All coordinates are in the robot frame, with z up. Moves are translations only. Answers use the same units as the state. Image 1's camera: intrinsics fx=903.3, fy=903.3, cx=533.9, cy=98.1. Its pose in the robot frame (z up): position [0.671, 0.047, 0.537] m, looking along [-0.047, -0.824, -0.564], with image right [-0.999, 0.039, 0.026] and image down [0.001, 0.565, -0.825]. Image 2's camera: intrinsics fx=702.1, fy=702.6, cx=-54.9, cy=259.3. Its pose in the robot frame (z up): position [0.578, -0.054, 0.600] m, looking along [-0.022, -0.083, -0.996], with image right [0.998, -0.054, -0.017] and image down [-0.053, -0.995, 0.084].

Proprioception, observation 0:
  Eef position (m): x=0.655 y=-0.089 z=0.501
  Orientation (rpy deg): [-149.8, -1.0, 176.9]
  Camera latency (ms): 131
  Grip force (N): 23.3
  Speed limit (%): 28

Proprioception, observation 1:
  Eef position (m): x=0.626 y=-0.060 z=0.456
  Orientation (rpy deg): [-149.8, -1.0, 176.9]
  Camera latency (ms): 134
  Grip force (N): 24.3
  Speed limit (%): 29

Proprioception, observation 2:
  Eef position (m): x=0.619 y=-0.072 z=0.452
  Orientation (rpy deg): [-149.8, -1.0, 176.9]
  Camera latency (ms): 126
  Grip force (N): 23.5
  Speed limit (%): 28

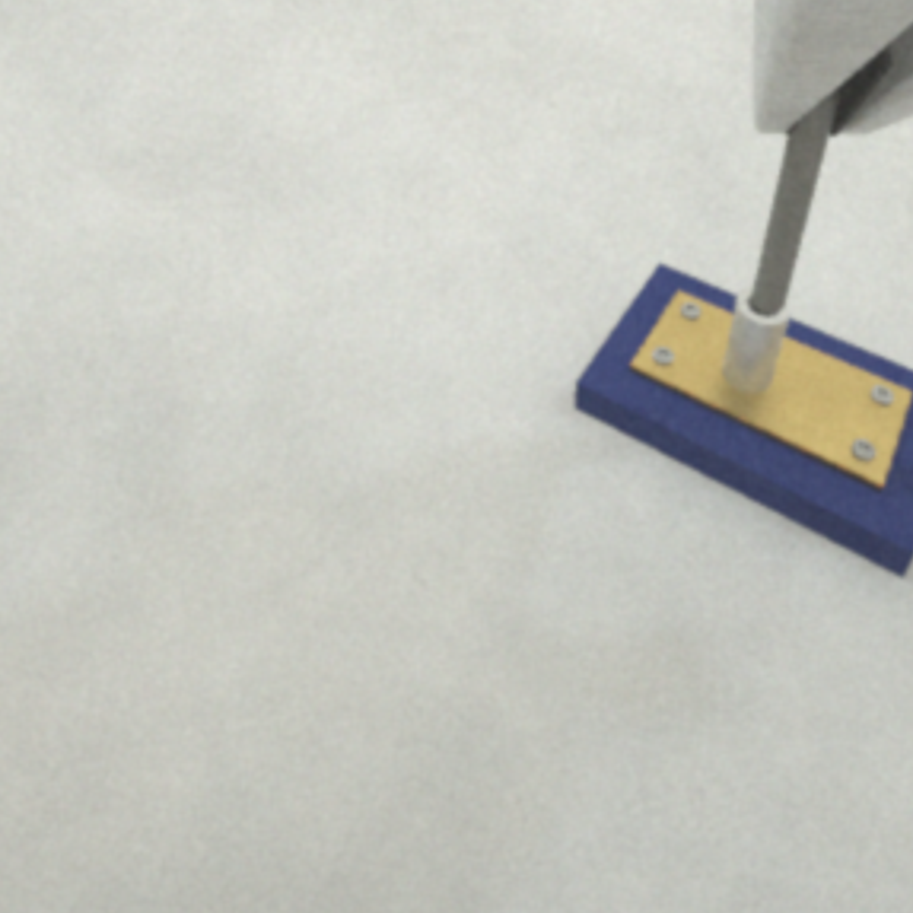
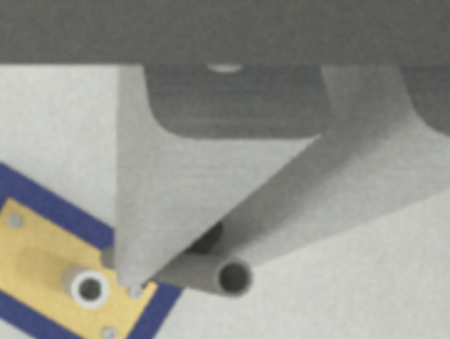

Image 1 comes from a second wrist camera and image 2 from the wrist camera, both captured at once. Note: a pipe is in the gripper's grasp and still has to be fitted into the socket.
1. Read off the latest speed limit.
28%

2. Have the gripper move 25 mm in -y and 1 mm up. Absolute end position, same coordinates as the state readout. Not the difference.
x=0.619 y=-0.097 z=0.453

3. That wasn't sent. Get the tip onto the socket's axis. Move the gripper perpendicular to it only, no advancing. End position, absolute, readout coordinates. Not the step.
x=0.615 y=-0.082 z=0.452
